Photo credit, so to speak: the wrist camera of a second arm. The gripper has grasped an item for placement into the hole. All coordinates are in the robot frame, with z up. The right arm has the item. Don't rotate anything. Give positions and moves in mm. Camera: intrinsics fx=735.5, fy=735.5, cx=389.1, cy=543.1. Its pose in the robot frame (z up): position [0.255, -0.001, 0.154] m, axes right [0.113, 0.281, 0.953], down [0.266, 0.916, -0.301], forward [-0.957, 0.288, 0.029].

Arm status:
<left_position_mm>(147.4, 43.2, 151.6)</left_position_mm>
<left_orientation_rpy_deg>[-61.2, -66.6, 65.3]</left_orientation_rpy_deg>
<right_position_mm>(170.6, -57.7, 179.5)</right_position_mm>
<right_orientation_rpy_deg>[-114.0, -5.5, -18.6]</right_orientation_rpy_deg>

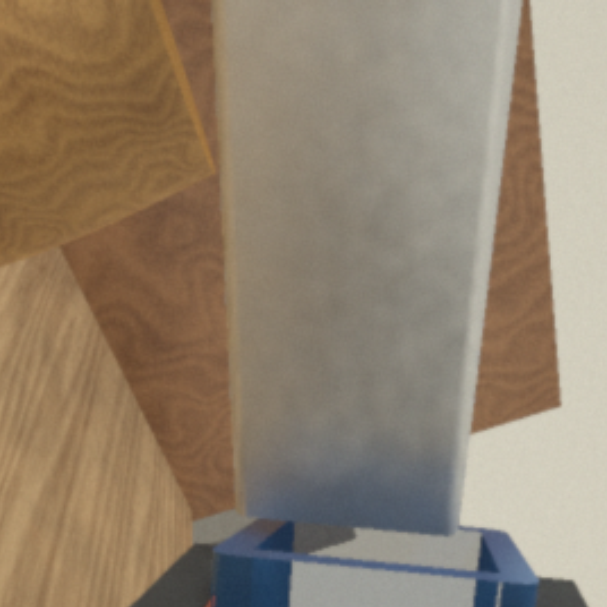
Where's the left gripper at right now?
(147.4, 43.2, 151.6)

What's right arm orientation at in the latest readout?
[-114.0, -5.5, -18.6]
